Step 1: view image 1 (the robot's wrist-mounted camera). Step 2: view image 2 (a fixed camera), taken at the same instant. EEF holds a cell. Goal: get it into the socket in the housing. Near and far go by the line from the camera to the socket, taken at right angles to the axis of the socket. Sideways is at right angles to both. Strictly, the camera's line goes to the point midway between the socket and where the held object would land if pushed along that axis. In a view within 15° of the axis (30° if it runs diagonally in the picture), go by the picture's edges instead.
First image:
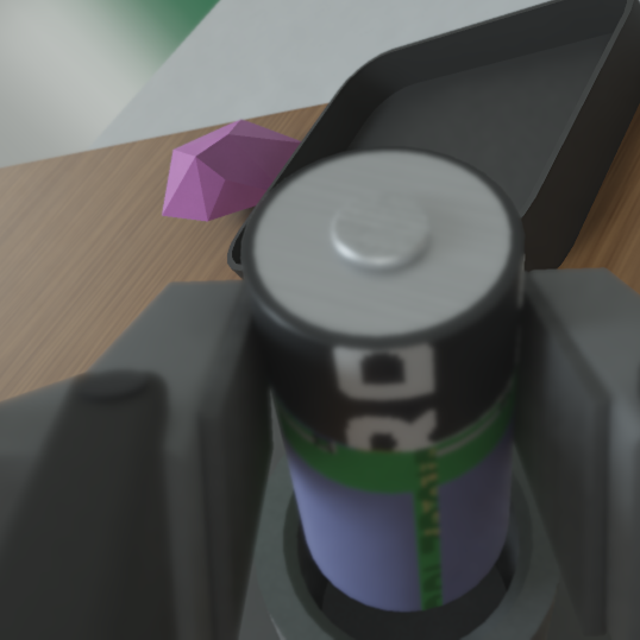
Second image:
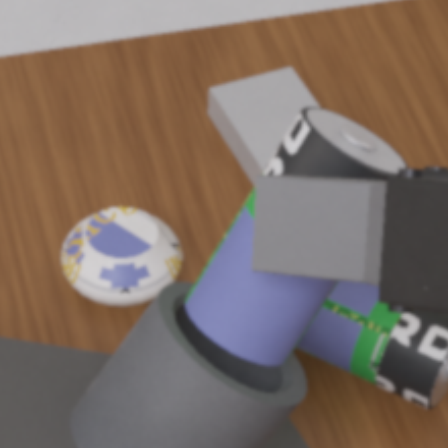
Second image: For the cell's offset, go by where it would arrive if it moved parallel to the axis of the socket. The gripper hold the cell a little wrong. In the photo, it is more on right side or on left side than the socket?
Left side
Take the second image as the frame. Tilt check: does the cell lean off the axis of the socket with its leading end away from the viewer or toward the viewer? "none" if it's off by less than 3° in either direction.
none
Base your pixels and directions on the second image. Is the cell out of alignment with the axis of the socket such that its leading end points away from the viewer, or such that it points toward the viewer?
Toward
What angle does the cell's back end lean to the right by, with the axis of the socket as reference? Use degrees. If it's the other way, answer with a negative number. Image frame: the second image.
-5.1
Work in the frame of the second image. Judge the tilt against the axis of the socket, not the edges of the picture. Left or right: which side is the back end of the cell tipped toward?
Left
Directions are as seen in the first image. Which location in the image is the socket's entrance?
[406, 528]
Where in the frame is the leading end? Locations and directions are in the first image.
[405, 509]
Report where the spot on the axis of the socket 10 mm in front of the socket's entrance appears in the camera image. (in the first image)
[403, 495]
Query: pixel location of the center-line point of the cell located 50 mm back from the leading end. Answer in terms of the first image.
[381, 234]
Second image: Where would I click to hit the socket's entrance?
[233, 342]
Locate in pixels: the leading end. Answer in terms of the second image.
[235, 329]
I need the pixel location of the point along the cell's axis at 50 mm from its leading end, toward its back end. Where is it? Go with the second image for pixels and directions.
[356, 140]
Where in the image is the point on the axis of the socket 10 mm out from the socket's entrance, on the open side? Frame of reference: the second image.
[259, 309]
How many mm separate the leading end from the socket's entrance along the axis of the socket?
3 mm
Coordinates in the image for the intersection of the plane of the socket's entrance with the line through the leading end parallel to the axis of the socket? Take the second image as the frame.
[229, 338]
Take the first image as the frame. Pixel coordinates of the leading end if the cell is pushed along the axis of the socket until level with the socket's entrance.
[406, 518]
